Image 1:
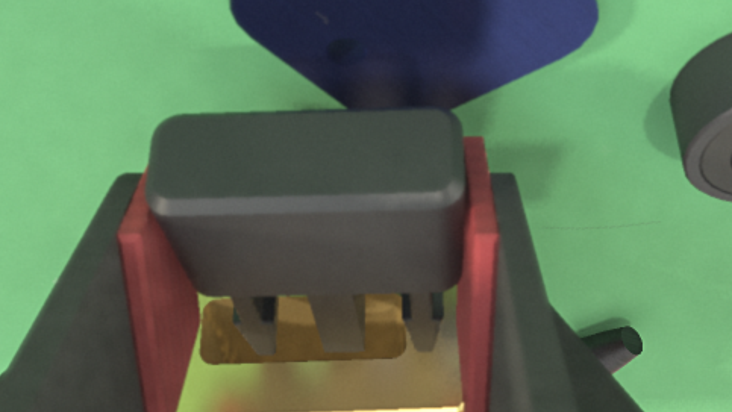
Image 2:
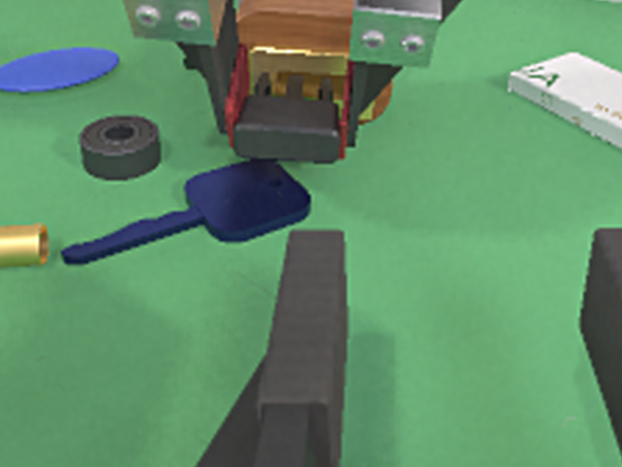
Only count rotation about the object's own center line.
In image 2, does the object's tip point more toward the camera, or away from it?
away
